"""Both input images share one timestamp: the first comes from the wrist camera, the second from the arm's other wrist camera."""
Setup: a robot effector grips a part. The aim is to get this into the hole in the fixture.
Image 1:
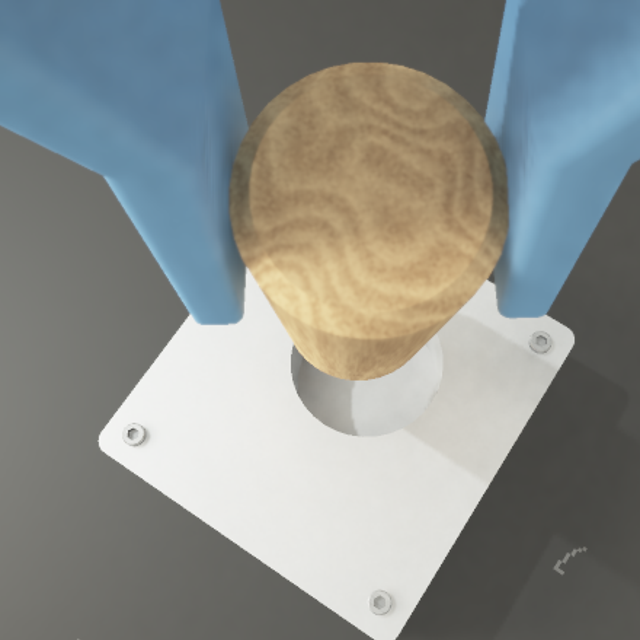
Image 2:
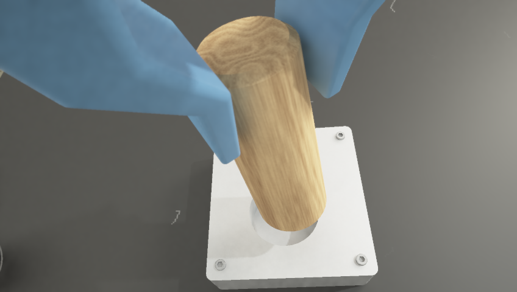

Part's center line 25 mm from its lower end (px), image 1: x=361, y=282
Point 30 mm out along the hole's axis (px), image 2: x=280, y=178
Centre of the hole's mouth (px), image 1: x=366, y=361
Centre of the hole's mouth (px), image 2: x=283, y=211
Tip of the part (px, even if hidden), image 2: x=292, y=202
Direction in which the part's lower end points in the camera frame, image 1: [-0.03, 0.10, 0.99]
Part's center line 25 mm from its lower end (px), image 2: x=279, y=161
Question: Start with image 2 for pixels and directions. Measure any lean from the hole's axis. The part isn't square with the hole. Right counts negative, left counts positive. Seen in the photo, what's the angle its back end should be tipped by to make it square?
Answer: -8°
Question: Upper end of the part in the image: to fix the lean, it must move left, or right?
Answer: right
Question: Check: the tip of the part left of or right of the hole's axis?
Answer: Right
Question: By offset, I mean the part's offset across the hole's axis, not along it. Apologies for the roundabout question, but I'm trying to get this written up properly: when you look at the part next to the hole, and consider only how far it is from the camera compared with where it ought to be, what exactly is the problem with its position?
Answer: It's too close to the camera
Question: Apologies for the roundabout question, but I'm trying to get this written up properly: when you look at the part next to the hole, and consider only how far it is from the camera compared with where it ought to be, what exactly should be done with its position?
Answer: Move it farther from the camera
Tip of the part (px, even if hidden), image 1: x=358, y=308
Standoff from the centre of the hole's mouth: 17 mm
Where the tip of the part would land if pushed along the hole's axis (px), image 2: x=293, y=218
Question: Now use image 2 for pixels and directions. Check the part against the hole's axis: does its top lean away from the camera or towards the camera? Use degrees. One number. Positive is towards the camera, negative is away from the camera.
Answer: -8
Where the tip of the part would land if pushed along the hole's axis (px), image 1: x=360, y=337
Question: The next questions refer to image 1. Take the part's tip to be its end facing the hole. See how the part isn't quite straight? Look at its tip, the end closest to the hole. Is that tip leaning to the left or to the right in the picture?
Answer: Left
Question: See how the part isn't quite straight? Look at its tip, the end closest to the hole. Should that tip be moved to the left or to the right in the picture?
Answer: Right
